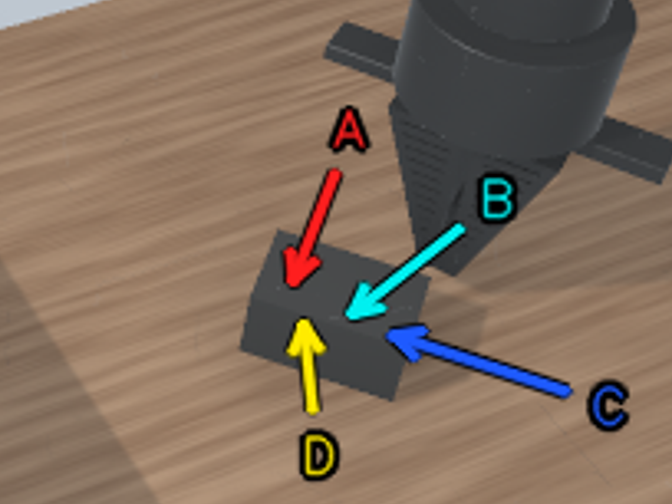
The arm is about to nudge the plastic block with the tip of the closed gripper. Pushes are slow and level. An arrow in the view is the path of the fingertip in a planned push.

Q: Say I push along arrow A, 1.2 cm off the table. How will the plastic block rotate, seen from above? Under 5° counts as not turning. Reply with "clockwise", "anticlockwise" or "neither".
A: anticlockwise
